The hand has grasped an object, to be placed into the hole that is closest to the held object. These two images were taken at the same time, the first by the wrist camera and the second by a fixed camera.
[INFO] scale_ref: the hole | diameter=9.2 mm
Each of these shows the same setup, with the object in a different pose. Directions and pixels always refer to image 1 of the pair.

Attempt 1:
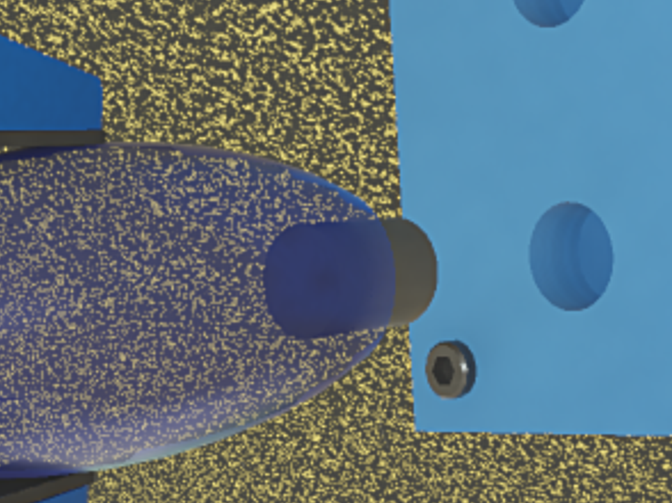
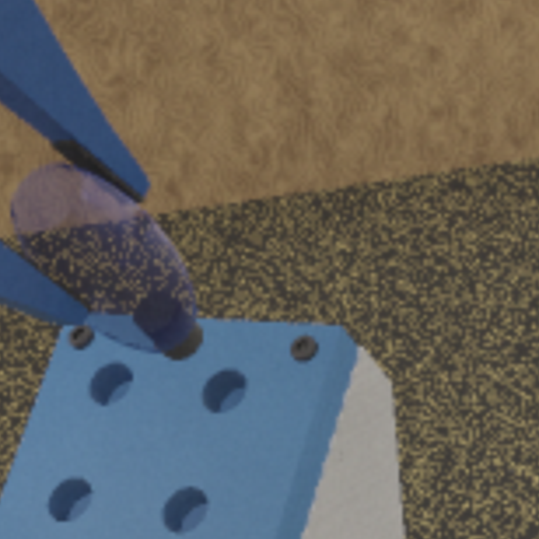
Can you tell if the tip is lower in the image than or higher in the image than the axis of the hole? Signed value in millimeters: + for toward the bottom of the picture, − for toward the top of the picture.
-0.3

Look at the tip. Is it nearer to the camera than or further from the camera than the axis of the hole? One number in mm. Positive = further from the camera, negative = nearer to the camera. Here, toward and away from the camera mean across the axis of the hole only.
1.7

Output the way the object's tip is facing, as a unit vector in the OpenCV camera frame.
[0.58, 0.06, 0.81]

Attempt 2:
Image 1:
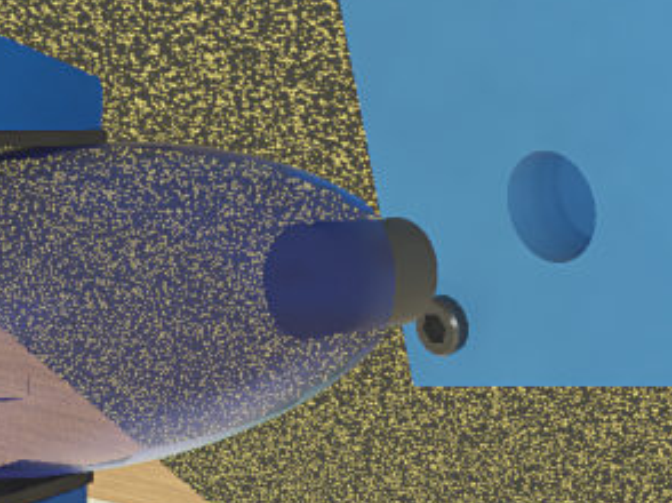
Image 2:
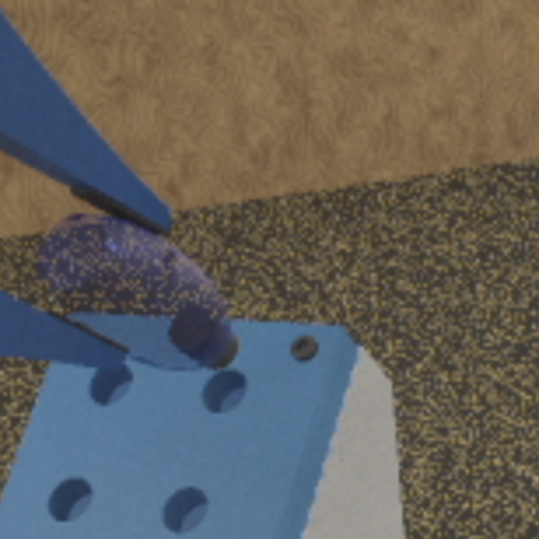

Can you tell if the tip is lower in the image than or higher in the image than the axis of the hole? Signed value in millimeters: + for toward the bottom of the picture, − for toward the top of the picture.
0.8

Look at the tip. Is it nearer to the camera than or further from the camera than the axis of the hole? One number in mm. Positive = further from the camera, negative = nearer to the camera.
5.4

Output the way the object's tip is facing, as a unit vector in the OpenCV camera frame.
[0.58, 0.06, 0.81]

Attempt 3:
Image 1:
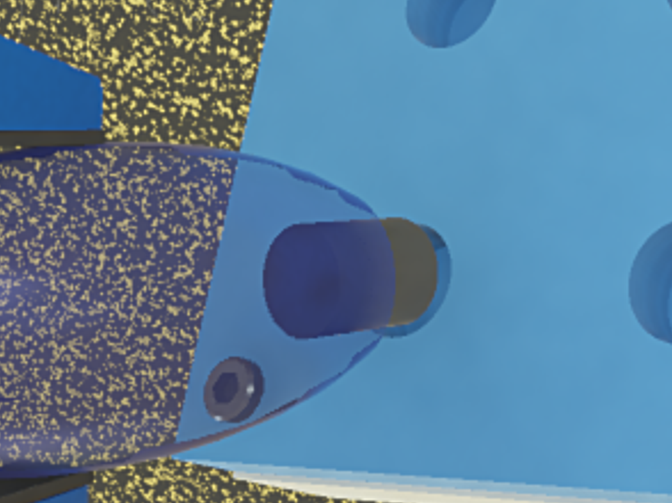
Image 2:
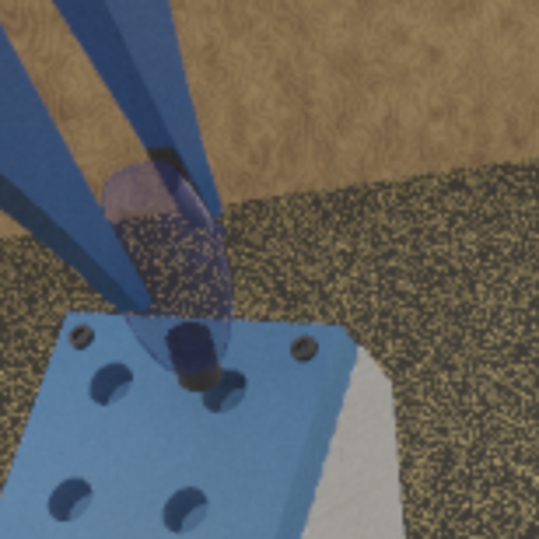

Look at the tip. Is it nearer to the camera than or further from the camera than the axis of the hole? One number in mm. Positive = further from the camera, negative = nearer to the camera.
-2.8

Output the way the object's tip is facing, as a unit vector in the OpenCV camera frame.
[0.58, 0.06, 0.81]

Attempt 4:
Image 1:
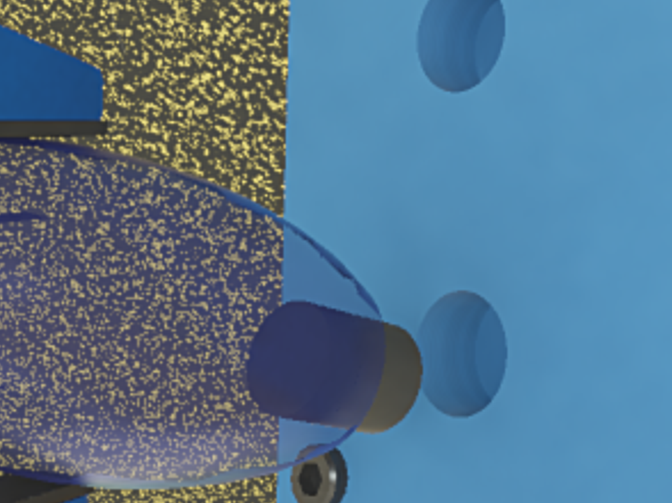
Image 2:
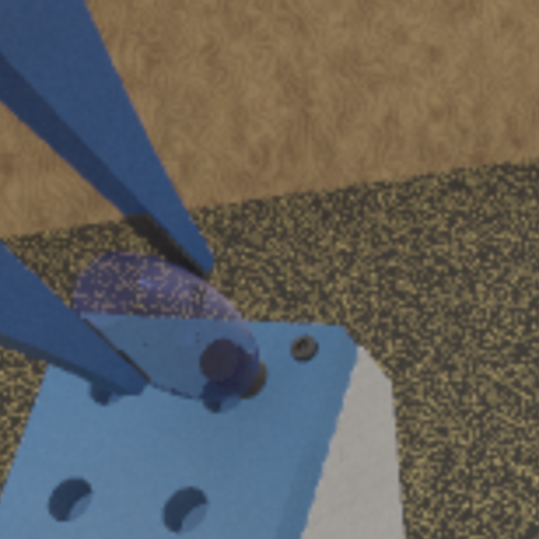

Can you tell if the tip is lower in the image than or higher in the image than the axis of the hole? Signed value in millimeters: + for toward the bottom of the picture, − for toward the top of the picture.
1.6

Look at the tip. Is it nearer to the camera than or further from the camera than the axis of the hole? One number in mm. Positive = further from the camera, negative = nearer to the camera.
5.8

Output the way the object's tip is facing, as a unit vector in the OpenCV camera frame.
[0.54, 0.34, 0.77]
